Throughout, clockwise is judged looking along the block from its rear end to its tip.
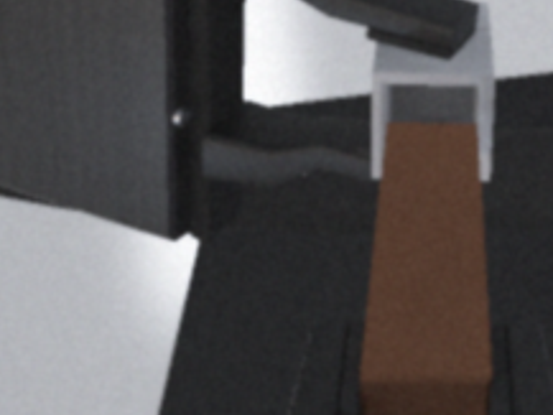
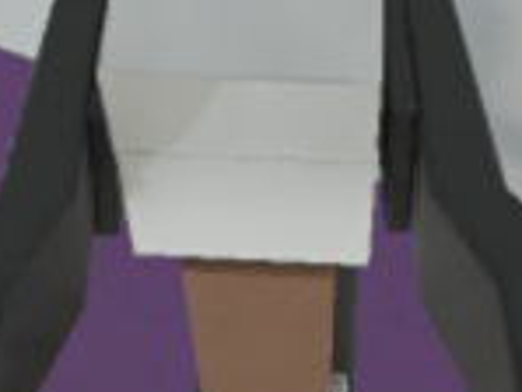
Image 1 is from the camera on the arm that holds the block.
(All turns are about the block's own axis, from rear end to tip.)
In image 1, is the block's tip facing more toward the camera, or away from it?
Away
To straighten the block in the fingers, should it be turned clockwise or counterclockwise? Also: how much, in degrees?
0 deg
